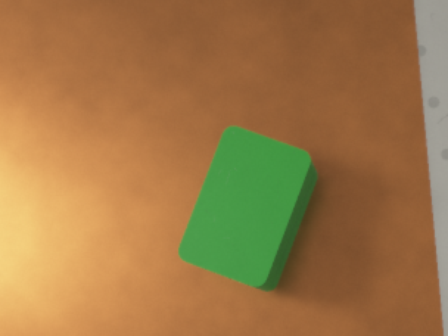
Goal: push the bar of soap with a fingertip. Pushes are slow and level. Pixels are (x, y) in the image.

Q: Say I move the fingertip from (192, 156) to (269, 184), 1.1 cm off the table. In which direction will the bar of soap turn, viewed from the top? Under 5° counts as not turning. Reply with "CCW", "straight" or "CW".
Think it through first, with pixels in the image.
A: In the image, it goes mostly right.
The center of mass is at (251, 211).
The push's line passes above the center of mass.
Pushing right, above the center of mass, turns it clockwise.
Answer: CW
